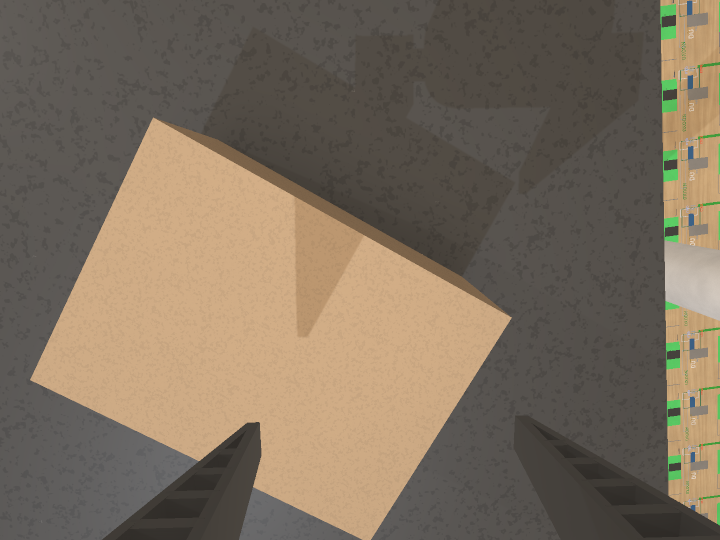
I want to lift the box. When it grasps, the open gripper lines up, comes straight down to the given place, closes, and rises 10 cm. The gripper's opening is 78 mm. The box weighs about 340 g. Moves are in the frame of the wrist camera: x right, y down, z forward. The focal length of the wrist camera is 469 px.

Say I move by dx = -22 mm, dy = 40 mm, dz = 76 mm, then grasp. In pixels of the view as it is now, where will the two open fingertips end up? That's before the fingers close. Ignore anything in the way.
[249, 466] and [415, 461]

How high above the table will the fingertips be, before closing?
53 mm

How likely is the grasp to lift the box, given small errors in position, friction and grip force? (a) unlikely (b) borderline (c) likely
a

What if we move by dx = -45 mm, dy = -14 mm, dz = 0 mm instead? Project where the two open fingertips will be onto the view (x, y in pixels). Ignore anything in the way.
[112, 393] and [367, 387]

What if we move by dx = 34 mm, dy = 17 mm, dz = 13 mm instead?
[370, 475] and [602, 468]
